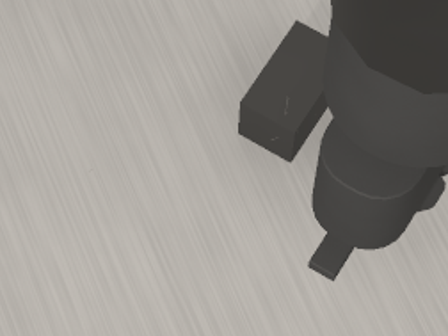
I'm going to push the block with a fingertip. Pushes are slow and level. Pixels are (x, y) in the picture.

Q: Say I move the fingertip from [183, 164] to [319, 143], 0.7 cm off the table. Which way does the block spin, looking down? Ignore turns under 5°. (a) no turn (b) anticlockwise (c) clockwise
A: b

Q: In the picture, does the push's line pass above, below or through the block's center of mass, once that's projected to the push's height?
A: Below it

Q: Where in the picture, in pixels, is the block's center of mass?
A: [293, 91]

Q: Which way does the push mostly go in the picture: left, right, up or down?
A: right
